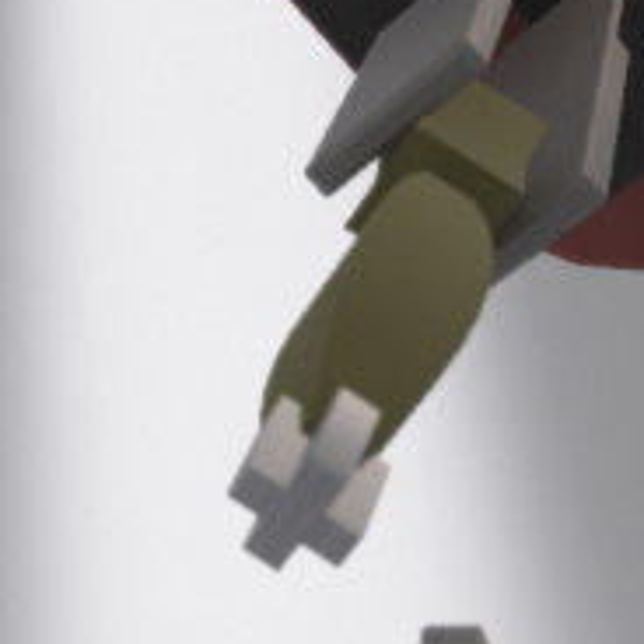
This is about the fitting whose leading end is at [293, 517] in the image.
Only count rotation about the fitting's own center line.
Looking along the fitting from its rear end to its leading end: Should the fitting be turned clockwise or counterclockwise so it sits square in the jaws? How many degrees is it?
16 degrees counterclockwise

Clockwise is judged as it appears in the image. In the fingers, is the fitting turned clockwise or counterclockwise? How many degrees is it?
16 degrees counterclockwise

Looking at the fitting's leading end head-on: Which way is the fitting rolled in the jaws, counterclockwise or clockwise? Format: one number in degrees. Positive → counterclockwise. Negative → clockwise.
16

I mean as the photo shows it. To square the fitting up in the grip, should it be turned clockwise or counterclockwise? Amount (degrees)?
16 degrees clockwise

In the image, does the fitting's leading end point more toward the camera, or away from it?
Toward
